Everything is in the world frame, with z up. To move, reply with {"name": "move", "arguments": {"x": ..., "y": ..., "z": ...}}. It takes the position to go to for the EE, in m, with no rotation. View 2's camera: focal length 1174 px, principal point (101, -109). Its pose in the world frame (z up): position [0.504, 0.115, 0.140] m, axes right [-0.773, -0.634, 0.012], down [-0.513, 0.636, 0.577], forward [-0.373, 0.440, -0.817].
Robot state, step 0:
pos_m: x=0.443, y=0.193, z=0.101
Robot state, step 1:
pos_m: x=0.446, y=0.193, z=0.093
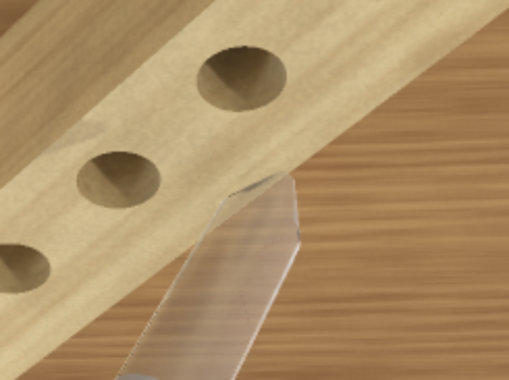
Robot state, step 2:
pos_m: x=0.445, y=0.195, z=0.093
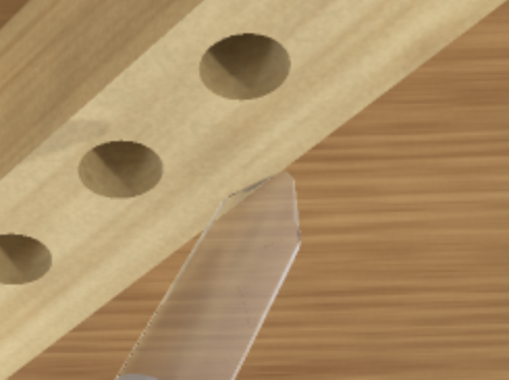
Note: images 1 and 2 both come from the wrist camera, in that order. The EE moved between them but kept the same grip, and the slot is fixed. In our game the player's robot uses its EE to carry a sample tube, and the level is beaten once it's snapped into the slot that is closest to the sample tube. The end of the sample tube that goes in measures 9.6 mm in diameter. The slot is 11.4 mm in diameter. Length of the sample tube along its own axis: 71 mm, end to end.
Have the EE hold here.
{"name": "move", "arguments": {"x": 0.445, "y": 0.195, "z": 0.093}}
